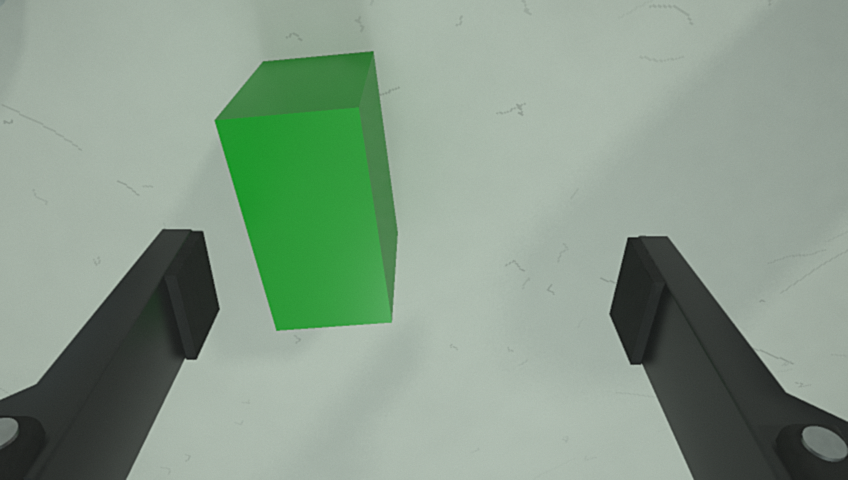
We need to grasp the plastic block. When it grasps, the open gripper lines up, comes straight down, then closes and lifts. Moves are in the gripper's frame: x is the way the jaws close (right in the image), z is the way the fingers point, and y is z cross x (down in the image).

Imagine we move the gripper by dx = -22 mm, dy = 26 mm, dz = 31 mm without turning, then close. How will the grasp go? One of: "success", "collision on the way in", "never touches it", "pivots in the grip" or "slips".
success

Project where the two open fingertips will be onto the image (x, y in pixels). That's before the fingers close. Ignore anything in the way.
(180, 281) and (481, 285)

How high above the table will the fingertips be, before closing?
26 mm
